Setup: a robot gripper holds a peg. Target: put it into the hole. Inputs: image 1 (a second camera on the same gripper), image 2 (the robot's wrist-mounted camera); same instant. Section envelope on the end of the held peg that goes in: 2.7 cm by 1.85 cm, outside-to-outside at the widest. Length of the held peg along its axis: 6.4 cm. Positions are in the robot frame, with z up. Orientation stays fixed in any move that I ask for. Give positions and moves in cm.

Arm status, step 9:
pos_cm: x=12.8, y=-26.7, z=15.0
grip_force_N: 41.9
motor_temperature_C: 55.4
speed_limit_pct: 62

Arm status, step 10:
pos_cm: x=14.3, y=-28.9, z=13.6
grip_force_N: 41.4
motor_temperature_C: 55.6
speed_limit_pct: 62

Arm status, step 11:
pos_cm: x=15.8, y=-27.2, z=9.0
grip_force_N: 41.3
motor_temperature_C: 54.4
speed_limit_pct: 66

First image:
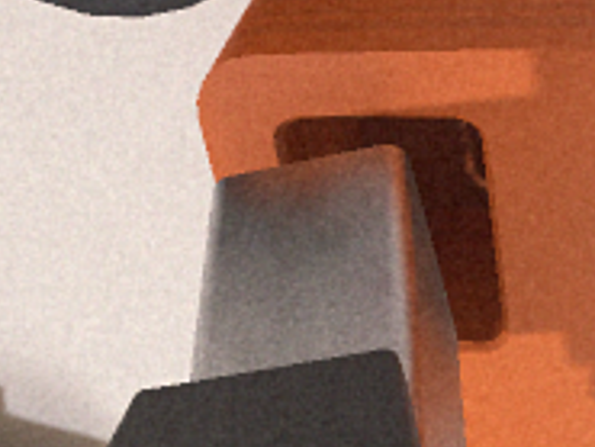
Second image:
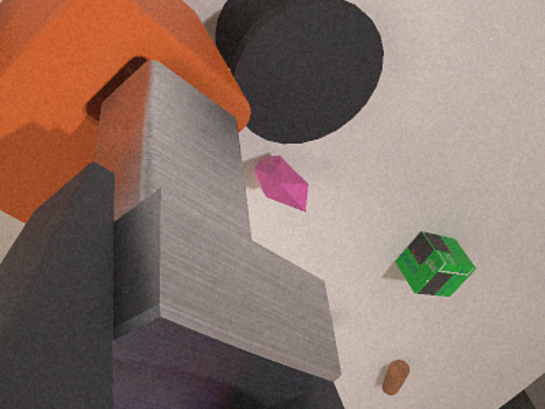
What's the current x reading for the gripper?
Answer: 15.8
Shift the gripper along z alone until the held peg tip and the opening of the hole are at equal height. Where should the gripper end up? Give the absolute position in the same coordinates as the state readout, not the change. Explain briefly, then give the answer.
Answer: Now at x=15.8, y=-27.2, z=9.0
Move by x=0.0, y=0.0, z=-0.5
x: 15.8 + 0.0 = 15.8
y: -27.2 + 0.0 = -27.2
z: 9.0 - 0.5 = 8.5
Answer: x=15.8, y=-27.2, z=8.5
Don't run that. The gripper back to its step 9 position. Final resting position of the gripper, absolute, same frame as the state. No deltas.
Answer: x=12.8, y=-26.7, z=15.0
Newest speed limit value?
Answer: 66%
